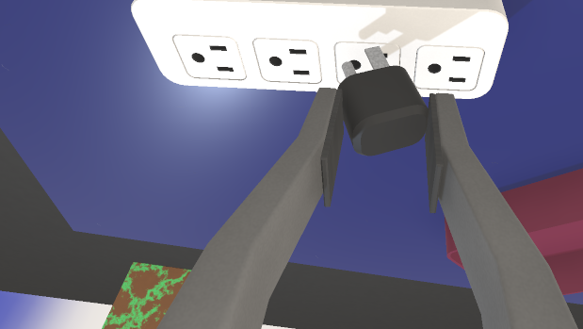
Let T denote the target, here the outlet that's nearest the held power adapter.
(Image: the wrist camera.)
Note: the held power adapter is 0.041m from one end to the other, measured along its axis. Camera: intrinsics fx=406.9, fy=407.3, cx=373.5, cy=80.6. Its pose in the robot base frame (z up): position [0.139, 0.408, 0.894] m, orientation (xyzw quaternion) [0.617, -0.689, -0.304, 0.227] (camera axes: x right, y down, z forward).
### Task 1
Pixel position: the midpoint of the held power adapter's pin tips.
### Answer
(360, 62)
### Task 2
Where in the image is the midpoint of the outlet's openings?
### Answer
(367, 65)
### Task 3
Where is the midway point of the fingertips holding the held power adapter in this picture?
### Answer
(384, 113)
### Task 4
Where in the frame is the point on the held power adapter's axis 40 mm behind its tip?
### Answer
(392, 133)
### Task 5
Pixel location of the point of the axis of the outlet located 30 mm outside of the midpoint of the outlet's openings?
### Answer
(361, 116)
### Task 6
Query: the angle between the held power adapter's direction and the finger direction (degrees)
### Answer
24°
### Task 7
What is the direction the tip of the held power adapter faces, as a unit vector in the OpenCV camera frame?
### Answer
[-0.32, -0.67, 0.68]
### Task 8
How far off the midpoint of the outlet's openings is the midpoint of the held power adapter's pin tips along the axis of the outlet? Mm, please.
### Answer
7.3 mm
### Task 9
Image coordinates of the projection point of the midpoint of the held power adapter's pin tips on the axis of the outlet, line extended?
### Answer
(366, 76)
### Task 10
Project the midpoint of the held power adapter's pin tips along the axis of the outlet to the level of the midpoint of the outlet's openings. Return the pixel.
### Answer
(361, 50)
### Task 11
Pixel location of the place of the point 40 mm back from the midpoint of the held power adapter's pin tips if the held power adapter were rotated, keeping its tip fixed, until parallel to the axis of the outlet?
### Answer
(350, 137)
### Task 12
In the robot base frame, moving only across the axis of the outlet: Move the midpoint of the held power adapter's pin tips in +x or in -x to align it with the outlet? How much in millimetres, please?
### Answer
-x, 8.7 mm
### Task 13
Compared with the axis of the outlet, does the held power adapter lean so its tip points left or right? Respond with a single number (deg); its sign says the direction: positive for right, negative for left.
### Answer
-22
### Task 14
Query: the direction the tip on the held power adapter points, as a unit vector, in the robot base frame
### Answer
[0.05, 0.37, -0.93]
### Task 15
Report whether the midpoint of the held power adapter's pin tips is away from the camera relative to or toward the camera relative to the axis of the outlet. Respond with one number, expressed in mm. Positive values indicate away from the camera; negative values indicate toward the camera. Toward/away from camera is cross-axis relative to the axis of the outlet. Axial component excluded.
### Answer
-8.1
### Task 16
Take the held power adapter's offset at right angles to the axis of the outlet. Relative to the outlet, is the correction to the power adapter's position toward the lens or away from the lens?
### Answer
Away from the lens
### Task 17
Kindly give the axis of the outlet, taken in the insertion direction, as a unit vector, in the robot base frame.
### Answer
[0.00, 0.00, -1.00]
